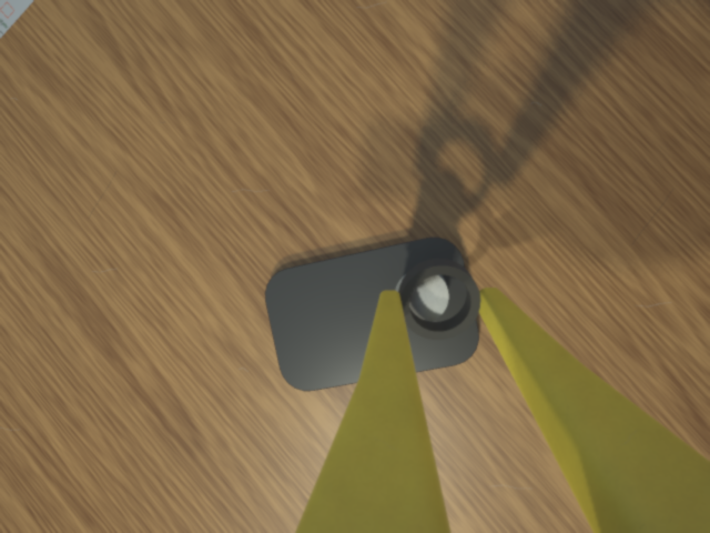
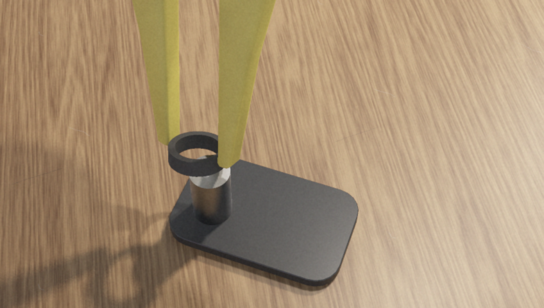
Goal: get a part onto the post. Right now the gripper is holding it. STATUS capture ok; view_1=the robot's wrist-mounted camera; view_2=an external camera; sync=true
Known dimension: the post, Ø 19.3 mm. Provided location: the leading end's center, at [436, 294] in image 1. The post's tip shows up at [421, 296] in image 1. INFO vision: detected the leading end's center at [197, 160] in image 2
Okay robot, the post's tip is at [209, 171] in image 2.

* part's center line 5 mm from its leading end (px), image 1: [439, 300]
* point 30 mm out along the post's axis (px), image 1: [418, 304]
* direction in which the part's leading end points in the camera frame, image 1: [0.00, -0.34, 0.94]
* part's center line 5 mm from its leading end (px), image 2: [197, 151]
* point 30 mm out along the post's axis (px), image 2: [205, 130]
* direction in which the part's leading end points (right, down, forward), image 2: [-0.05, 0.83, 0.55]
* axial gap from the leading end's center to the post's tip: 5.6 mm
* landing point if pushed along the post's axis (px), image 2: [198, 167]
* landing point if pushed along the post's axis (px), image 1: [436, 293]

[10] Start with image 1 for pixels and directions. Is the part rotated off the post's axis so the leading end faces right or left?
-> left

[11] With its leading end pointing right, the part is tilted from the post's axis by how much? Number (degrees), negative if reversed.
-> -9

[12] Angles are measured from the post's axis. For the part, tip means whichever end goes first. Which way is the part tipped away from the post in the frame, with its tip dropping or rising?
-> rising

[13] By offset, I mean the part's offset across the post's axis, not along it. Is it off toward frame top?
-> Yes

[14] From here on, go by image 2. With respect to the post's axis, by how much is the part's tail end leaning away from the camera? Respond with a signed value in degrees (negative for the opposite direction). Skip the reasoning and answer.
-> 20

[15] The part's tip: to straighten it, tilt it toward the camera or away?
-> Away, by 20°.
